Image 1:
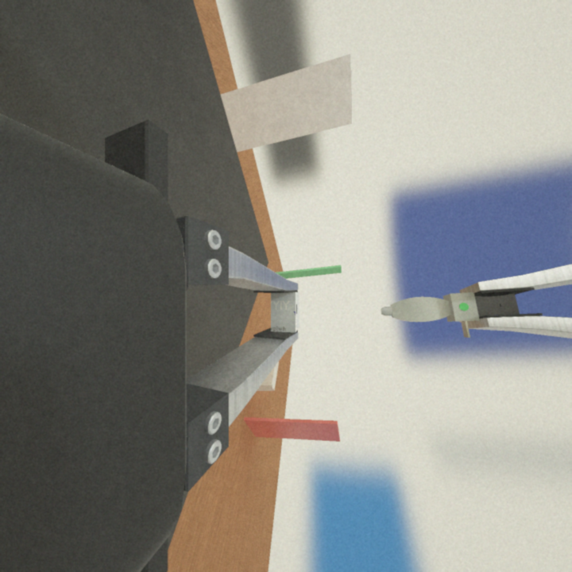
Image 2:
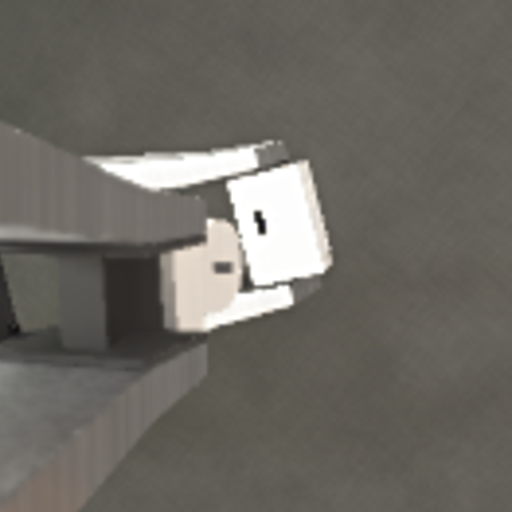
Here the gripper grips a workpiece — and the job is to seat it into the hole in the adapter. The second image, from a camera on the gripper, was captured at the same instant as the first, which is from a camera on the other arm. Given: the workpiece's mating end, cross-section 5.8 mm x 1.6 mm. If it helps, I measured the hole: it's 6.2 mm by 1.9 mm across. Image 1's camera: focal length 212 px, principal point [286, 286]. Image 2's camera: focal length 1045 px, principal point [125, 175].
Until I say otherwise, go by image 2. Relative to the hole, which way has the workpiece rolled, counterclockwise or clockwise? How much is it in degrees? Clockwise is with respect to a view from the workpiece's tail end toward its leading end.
Hard to tell from this view: somewhere between 22.0 degrees clockwise and 15.0 degrees counterclockwise. A closer look or another angle would help.
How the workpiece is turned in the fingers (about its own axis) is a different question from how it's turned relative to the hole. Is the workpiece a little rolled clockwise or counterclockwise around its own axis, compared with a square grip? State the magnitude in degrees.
Can't tell exactly from this view: somewhere between 14.0 degrees clockwise and 23.0 degrees counterclockwise. A closer look or another angle would help.
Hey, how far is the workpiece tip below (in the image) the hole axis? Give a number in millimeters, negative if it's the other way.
-1
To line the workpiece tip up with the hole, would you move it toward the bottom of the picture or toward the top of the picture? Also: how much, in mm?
down, 1 mm
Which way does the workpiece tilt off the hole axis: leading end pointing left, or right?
right
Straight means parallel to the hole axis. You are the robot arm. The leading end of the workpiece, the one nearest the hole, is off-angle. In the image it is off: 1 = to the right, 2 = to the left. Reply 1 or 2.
1
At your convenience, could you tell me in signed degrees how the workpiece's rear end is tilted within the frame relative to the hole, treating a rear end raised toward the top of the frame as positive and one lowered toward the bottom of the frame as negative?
+3.8°
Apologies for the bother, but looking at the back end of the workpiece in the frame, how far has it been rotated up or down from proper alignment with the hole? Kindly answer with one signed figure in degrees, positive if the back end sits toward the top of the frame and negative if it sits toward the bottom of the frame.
+3.8°
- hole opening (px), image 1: [296, 309]
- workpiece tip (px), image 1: [380, 311]
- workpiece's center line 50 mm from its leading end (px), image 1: [474, 306]
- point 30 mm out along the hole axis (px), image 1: [344, 310]
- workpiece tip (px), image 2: [242, 255]
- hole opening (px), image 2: [260, 222]
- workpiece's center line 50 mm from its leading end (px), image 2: [138, 285]
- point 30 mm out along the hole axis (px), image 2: [231, 240]
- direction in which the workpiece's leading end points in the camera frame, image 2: [0.39, -0.01, 0.92]
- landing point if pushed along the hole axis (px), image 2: [291, 220]
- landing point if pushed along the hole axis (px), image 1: [298, 309]
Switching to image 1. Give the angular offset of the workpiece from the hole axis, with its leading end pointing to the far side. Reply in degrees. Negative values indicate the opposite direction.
+3.9
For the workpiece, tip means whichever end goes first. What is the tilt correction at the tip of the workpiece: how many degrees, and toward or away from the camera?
3.9° toward the camera
